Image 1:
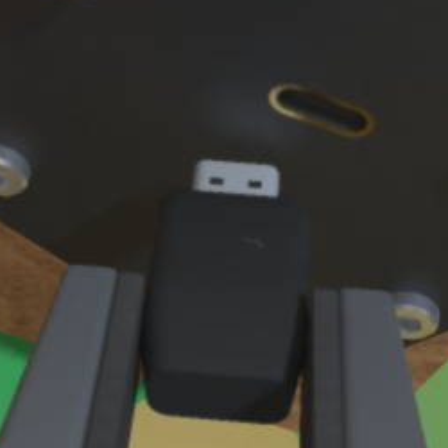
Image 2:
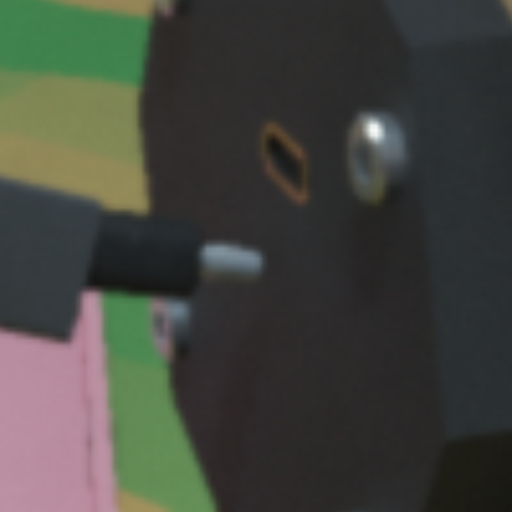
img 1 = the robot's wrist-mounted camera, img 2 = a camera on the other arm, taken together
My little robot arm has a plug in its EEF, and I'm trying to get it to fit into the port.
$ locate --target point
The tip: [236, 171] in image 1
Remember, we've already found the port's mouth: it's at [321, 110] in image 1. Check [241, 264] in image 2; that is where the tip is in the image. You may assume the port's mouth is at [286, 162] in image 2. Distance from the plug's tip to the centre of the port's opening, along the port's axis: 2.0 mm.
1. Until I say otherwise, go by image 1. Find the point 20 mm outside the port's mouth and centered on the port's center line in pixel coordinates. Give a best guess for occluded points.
[287, 288]

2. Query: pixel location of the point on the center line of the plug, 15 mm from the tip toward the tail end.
[228, 276]

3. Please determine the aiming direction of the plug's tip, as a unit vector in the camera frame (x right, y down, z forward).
[0.08, -0.60, 0.80]

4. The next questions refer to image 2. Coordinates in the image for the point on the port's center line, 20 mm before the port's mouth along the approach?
[52, 192]

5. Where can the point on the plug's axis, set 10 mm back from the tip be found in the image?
[136, 253]

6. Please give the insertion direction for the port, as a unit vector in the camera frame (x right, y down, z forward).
[0.95, -0.17, 0.24]

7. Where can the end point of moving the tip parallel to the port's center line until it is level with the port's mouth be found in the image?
[263, 261]

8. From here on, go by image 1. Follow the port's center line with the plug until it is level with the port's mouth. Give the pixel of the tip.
[240, 155]

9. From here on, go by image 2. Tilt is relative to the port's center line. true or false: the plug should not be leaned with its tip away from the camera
true

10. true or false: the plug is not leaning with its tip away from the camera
false

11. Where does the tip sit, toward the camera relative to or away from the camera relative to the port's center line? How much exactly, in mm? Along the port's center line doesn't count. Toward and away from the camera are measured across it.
8.4 mm away

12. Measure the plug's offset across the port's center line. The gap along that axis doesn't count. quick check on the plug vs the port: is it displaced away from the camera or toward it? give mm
away from the camera, 8.4 mm

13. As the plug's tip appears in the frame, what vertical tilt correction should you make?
Tip tilted up

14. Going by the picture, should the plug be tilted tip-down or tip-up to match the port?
tip-up

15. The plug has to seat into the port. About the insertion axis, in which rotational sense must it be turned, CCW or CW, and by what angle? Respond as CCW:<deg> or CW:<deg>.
CW:16.7
